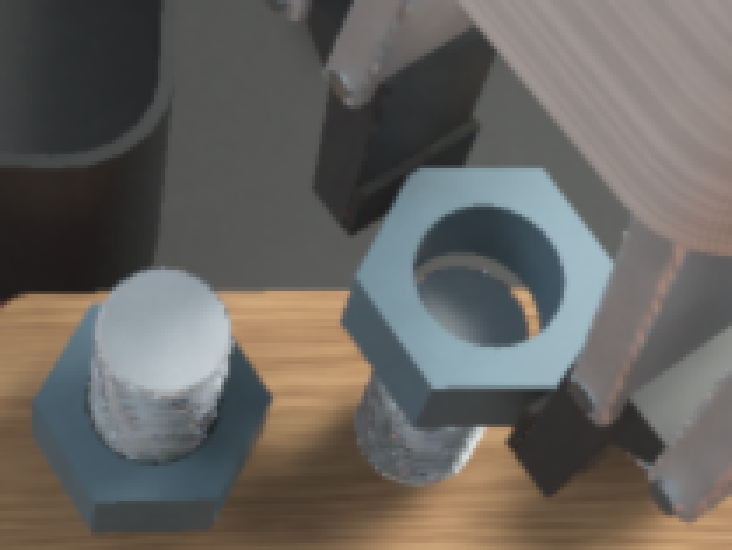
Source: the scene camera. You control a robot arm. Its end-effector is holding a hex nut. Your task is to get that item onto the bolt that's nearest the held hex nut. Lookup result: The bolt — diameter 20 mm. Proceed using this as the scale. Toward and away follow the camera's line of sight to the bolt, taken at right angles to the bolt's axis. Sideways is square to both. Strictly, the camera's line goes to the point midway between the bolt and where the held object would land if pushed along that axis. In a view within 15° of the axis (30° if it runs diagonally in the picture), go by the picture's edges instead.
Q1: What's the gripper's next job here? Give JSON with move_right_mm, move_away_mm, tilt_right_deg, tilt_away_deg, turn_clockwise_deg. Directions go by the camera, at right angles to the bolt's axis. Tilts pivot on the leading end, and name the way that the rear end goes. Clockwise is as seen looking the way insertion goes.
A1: {"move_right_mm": 0.0, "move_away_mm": 0.0, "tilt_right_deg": 0, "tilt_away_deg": 0, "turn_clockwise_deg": 0}
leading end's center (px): (466, 320)
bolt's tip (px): (464, 326)
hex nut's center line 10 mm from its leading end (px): (479, 294)
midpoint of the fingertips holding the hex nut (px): (483, 300)
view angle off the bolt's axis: 24 degrees
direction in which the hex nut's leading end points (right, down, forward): [-0.11, 0.47, 0.88]
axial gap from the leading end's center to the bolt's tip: 2.0 mm
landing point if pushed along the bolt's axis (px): (464, 325)
